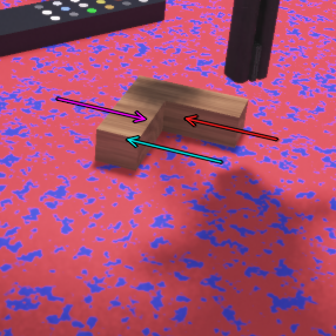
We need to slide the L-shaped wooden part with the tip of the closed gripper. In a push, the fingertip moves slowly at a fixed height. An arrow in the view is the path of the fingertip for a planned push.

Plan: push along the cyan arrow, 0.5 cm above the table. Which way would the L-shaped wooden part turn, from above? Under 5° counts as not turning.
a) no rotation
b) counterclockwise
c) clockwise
c
